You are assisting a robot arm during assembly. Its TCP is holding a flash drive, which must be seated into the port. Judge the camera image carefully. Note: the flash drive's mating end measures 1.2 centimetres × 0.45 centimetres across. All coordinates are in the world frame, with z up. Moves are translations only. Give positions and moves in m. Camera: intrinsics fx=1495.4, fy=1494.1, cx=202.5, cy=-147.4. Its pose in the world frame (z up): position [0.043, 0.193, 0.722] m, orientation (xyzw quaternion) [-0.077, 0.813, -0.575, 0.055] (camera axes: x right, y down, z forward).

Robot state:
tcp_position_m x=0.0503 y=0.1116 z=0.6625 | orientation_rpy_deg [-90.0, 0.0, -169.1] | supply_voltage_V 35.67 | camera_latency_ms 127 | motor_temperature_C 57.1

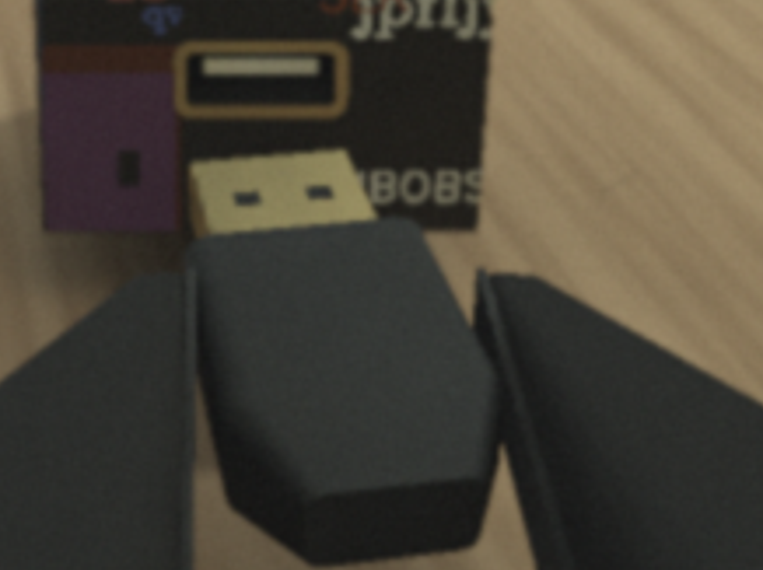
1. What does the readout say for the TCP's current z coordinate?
0.6625 m
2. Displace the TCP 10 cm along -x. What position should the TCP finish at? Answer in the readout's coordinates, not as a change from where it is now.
x=-0.0497 y=0.1116 z=0.6625
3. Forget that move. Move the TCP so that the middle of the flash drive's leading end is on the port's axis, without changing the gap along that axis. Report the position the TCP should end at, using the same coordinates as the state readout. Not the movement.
x=0.0503 y=0.1116 z=0.6636
